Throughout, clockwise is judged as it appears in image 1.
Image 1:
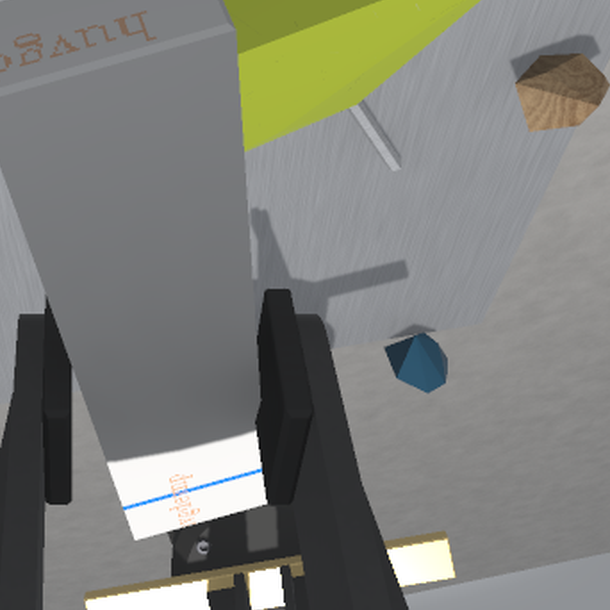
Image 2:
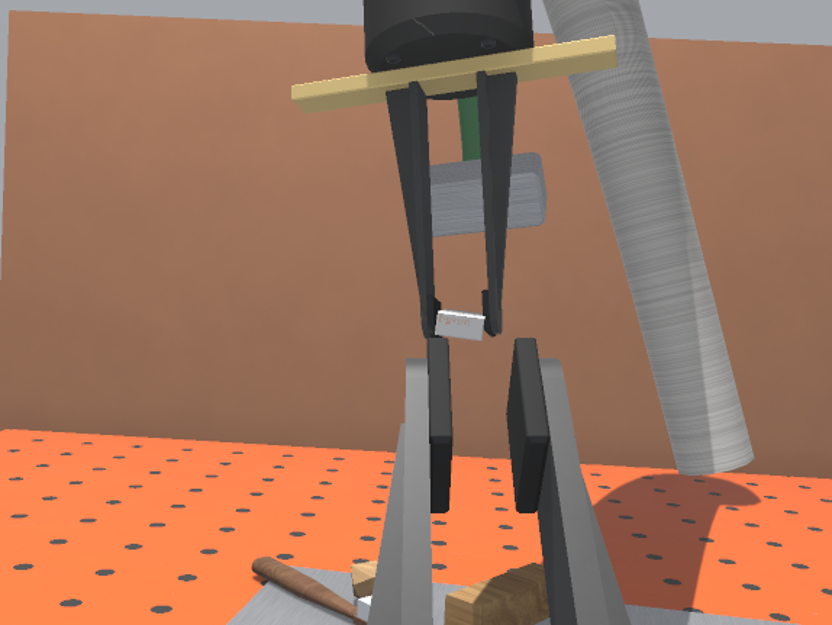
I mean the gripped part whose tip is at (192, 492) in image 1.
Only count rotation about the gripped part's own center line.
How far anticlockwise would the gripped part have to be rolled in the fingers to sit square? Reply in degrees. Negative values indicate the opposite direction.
-12.7
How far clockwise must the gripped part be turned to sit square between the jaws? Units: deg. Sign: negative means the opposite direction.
12.7
